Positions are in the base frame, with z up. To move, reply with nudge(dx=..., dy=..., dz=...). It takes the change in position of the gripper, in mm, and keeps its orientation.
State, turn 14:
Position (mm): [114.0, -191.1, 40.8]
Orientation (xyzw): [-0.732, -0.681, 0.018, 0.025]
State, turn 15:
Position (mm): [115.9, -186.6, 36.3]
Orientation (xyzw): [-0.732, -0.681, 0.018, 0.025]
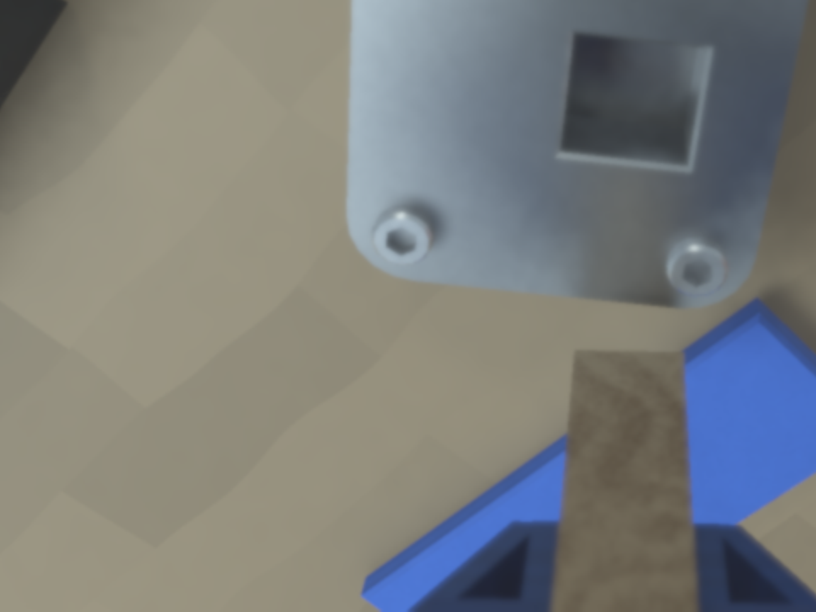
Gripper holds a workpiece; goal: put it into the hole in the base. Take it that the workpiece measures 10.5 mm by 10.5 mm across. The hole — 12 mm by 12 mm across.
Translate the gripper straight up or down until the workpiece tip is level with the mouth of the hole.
nudge(dx=0.0, dy=0.0, dz=-4.3)
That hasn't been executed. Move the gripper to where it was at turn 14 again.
nudge(dx=-1.9, dy=-4.5, dz=4.5)
